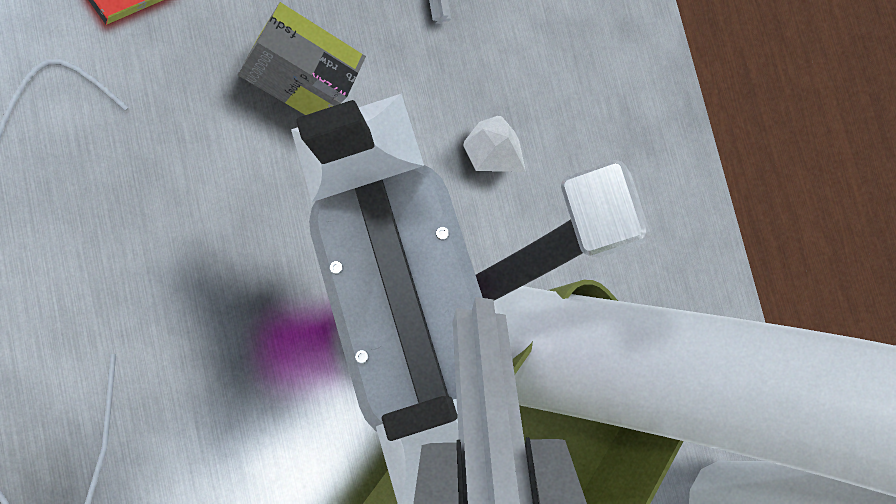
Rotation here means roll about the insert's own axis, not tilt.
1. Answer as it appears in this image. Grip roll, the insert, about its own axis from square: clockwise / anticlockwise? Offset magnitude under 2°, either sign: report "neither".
clockwise
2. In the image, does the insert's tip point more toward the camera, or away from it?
away
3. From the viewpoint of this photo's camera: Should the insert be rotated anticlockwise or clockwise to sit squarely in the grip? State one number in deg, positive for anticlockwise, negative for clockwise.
12
